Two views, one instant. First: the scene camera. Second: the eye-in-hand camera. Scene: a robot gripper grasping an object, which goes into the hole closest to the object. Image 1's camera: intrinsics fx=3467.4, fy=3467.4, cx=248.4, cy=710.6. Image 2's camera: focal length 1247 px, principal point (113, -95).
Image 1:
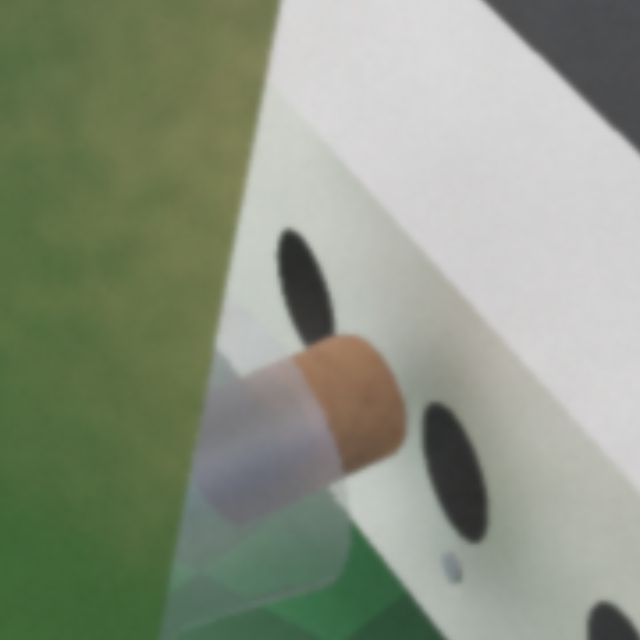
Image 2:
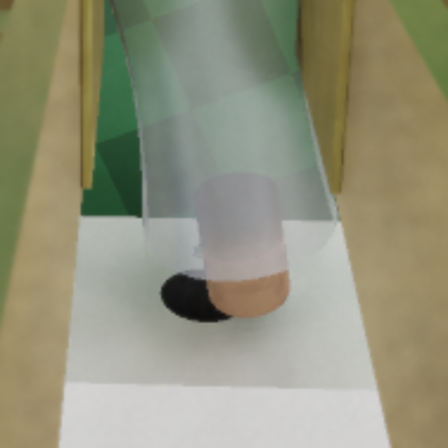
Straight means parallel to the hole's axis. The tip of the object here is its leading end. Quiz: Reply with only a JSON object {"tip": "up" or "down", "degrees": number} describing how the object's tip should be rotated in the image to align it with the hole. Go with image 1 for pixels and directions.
{"tip": "down", "degrees": 6}
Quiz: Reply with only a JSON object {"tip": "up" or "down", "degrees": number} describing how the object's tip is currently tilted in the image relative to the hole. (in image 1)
{"tip": "up", "degrees": 6}
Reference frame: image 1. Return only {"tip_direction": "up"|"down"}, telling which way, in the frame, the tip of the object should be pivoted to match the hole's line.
{"tip_direction": "down"}
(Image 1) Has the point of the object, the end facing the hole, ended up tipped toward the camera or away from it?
Away from it
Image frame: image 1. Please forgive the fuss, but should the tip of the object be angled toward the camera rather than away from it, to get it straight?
Yes
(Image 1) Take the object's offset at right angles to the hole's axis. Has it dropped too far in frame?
No
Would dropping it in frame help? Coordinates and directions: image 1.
Yes
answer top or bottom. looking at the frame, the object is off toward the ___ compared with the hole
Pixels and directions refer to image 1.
top
